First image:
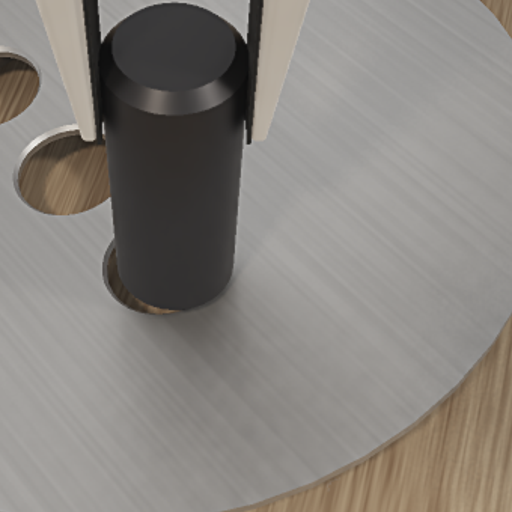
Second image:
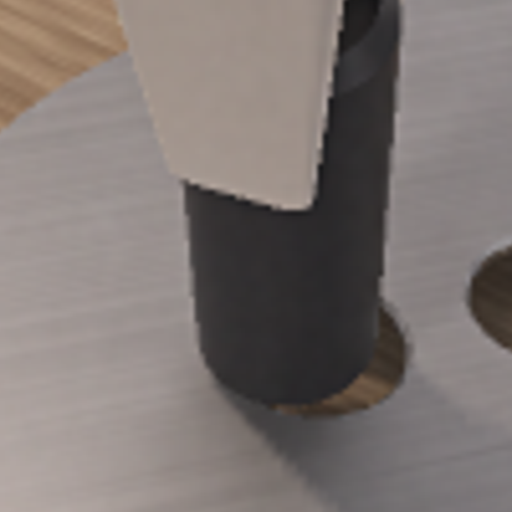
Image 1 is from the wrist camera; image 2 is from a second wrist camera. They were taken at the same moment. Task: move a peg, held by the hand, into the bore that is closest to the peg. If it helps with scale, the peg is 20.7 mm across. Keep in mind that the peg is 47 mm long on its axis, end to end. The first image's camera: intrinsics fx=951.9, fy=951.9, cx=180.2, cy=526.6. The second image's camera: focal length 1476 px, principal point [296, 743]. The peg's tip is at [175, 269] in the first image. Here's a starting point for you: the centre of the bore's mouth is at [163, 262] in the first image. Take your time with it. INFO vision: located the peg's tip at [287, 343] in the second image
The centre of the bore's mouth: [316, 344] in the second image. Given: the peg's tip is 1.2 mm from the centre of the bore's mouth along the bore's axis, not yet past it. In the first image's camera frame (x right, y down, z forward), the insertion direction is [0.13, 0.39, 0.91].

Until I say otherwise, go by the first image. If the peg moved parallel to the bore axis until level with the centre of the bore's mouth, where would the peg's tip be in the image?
[176, 273]
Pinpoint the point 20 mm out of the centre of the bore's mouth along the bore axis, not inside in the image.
[145, 183]
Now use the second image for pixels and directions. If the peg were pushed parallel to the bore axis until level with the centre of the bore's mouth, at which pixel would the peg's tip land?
[287, 350]
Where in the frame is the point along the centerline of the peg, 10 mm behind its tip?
[287, 284]
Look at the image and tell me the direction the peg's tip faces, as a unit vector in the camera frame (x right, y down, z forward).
[0.00, 0.39, 0.92]
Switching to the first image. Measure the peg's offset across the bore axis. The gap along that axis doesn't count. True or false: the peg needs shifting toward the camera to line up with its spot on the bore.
False
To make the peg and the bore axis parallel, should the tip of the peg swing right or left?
Right
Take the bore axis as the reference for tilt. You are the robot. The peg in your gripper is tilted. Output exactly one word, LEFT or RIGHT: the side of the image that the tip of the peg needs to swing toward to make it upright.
RIGHT
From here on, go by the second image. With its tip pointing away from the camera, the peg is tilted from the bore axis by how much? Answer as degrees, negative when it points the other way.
+7
